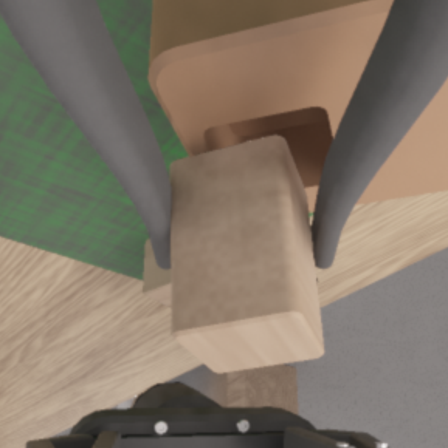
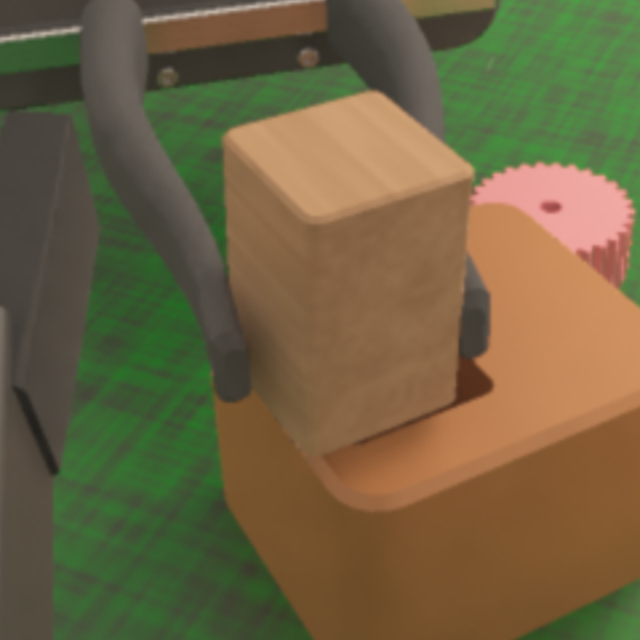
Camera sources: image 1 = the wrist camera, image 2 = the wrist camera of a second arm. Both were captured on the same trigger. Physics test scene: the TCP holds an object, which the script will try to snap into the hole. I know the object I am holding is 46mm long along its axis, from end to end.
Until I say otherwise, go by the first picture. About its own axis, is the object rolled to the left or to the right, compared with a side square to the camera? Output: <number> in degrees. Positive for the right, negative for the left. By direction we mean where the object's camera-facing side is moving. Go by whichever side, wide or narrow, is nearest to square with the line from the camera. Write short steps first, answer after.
Across its tip, its midline runs from (191, 192) to (293, 167)
Square to the camera, that would run from (188, 183) to (295, 176)
So it's rolled about 16° to the left
Final answer: -16

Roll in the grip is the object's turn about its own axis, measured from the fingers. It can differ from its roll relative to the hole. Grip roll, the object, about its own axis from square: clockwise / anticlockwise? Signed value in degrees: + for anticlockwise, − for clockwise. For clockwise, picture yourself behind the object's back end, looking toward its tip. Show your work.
Across its tip, its midline runs from (191, 192) to (293, 167)
Square in the fingers, that would run from (188, 182) to (295, 177)
So it's rolled about 18° anticlockwise
Final answer: +18

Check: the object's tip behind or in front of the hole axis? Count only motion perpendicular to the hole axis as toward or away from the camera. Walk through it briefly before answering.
The first picture: tip at (241, 180), hole at (275, 157)
The second picture: tip at (342, 381), hole at (383, 368)
Let g be the gap along the axis, d the offset away from the first picture's camera, and s the offset to the right in the first picture
s ≈ -8.7 mm
In the first picture it looks 5.2 mm out along the axis: 0.78 g + 0.62 d + 0.02 s = 5.2
In the second picture it looks -2.2 mm out along the axis: 0.76 g - 0.63 d + 0.18 s = -2.2
Solving: g = 3.1 mm, d = 4.8 mm
Final answer: Behind

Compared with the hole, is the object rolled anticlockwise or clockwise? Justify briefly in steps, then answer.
Across its tip, its midline runs from (191, 192) to (293, 167)
Matched to the hole, that would run from (191, 191) to (294, 169)
So it's rolled about 2° anticlockwise
Final answer: Anticlockwise

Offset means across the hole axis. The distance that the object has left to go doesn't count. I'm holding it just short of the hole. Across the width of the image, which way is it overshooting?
To the left.
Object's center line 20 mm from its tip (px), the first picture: (245, 247)
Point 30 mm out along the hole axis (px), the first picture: (279, 261)
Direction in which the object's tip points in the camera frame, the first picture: [-0.05, -0.93, 0.37]
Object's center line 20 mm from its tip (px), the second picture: (343, 288)
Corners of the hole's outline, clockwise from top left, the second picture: (270, 348), (413, 297), (501, 389), (349, 449)
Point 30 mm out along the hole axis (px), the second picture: (381, 229)
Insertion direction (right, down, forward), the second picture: [0.02, 0.80, 0.60]
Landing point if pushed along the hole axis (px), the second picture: (342, 395)
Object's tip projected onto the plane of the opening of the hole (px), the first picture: (241, 170)

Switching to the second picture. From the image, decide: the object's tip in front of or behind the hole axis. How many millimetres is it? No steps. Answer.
In front, 6.9 mm

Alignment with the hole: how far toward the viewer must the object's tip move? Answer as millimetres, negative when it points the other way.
-6.9
